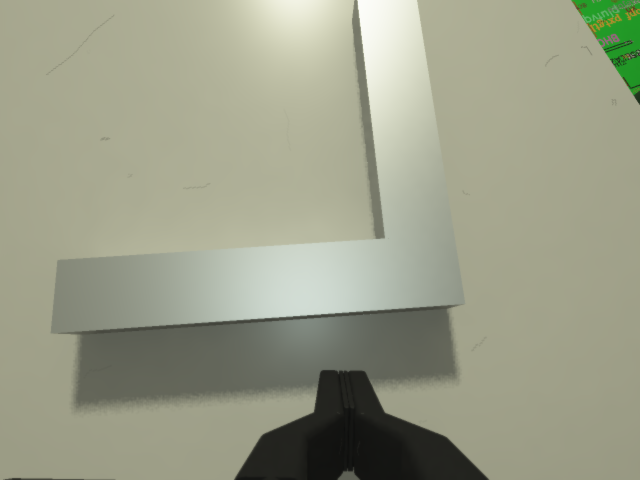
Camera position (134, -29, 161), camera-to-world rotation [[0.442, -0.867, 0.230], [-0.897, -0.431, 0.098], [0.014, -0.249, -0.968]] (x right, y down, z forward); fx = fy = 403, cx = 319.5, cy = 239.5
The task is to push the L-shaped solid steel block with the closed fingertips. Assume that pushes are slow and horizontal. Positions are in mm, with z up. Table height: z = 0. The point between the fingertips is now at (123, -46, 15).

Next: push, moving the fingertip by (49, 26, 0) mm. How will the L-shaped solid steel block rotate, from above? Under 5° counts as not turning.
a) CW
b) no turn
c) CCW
b

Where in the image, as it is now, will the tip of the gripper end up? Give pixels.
(335, 238)

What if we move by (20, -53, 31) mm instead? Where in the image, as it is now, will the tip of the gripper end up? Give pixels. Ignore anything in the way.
(563, 433)

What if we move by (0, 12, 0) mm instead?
(309, 379)
